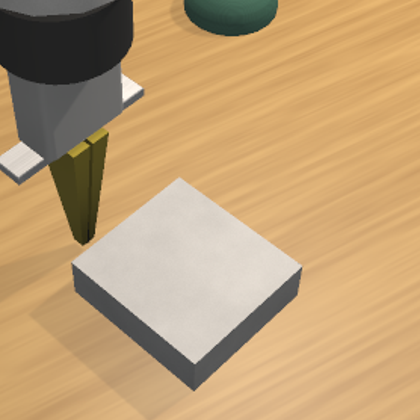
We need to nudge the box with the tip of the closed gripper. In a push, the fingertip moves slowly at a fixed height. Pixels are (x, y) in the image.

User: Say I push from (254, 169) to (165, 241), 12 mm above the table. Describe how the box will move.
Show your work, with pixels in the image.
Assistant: In the image, it goes mostly left.
The center of mass is at (186, 279).
The push's line passes above the center of mass.
Pushing left, above the center of mass, turns it counterclockwise.
Answer: It slides, and turns counterclockwise by about 20° (seen from above).
